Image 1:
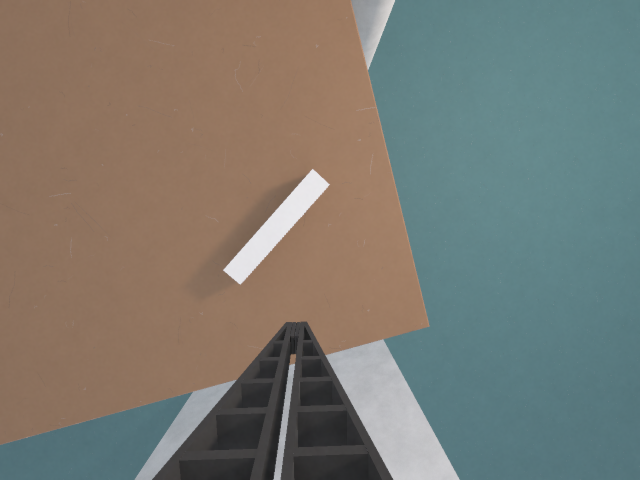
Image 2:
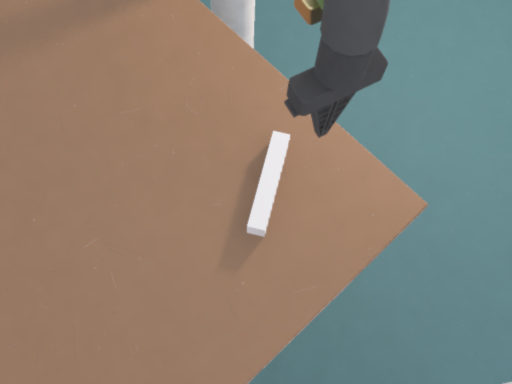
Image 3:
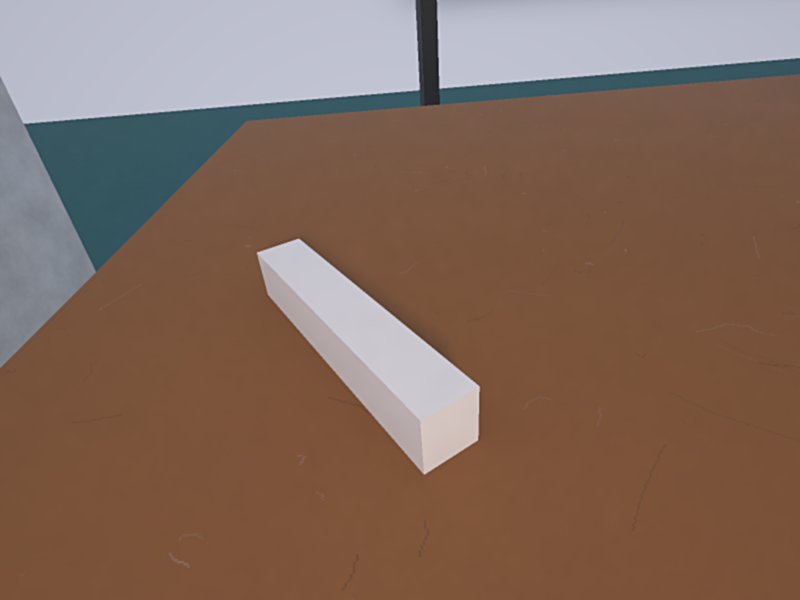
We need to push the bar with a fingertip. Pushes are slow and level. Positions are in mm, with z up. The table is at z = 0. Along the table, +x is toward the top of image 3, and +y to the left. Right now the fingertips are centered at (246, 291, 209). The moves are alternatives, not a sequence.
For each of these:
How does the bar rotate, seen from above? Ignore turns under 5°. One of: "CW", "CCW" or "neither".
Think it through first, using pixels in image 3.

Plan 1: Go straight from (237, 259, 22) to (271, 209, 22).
Center of mass: (346, 328)
Path: (293, 362) to (411, 309)
Looking along the push, its line passes 17 mm right of the center of mass.
Pushing on the right turns it counterclockwise.
Answer: CCW

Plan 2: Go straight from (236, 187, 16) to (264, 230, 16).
Center of mass: (346, 328)
Path: (466, 367) to (367, 332)
Looking along the push, its line passes 1 mm right of the center of mass.
The fingertip meets that side 67° from head-on, so it slides along it, and the force ends up left of the center of mass.
That turns it clockwise.
Answer: CW

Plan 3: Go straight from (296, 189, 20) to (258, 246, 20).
Center of mass: (346, 328)
Path: (448, 283) to (331, 335)
Looking along the push, its line passes 7 mm left of the center of mass.
Pushing on the left turns it clockwise.
Answer: CW

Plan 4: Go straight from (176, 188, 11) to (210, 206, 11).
Center of mass: (346, 328)
Path: (485, 503) to (425, 424)
Looking along the push, its line passes 3 mm right of the center of mass.
That leaves almost no lever to turn it.
Answer: neither

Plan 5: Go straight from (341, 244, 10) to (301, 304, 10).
Center of mass: (346, 328)
Path: (352, 264) to (238, 307)
Looking along the push, its line passes 61 mm right of the center of mass.
Pushing on the right turns it counterclockwise.
Answer: CCW
